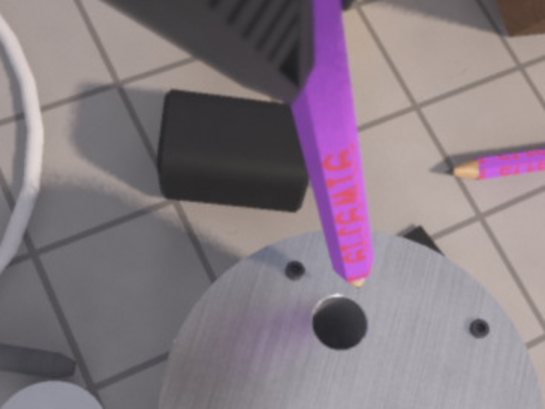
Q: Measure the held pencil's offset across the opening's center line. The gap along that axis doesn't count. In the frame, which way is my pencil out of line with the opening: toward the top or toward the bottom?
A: top
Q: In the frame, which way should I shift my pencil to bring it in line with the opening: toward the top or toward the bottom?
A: bottom
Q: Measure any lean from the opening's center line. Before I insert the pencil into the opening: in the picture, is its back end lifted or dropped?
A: Lifted
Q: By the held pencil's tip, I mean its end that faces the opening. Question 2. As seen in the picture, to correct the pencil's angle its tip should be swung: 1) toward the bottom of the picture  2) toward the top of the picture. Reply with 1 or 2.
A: 2
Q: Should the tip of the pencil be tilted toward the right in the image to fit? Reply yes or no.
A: no
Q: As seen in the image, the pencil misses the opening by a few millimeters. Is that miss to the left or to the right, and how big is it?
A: To the right, 2 mm
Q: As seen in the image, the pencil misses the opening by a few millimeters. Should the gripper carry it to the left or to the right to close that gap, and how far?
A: To the left, 2 mm
